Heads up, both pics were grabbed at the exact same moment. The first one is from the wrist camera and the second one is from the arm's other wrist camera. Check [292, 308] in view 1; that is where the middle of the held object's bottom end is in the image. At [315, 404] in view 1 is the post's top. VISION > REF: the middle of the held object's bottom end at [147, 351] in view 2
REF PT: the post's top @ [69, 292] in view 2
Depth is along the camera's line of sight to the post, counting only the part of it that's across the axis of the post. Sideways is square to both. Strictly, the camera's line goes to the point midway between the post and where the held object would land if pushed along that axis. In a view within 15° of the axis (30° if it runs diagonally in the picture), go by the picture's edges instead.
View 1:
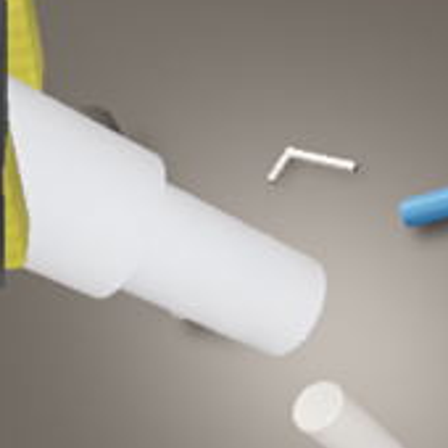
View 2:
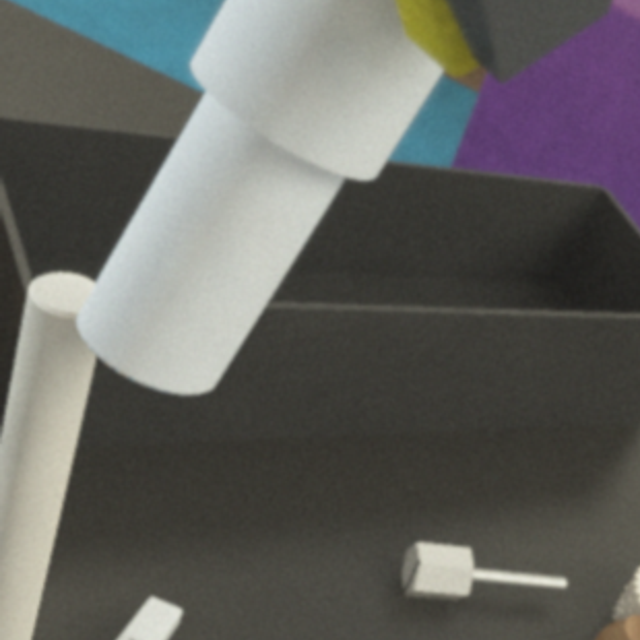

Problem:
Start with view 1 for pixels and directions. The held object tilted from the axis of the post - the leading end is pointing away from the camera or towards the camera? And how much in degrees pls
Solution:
Towards, 9°
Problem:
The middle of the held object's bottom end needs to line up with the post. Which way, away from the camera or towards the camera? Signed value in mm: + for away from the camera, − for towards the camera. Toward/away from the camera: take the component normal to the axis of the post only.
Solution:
-8.7
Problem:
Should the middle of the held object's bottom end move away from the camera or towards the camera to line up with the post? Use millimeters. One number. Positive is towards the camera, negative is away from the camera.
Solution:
8.7
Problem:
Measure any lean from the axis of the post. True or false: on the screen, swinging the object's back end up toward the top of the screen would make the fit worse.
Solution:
False
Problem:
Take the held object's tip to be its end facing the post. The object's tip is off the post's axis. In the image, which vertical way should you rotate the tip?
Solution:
Down
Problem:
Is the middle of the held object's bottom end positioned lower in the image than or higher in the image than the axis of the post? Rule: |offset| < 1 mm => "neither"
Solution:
Higher
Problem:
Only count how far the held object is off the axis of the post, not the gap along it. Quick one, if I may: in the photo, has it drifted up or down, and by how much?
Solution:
Up, 5.2 mm
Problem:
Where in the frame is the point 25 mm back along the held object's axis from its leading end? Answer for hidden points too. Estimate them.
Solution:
[71, 201]
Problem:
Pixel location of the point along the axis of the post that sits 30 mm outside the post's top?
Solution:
[107, 221]
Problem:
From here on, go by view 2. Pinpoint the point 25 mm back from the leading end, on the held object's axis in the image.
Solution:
[327, 51]
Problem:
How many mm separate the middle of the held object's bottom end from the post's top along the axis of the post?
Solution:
2.6 mm
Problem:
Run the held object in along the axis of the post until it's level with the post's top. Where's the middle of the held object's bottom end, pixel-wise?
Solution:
[140, 379]
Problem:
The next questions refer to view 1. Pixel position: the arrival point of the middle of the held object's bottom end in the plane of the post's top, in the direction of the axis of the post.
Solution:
[306, 322]
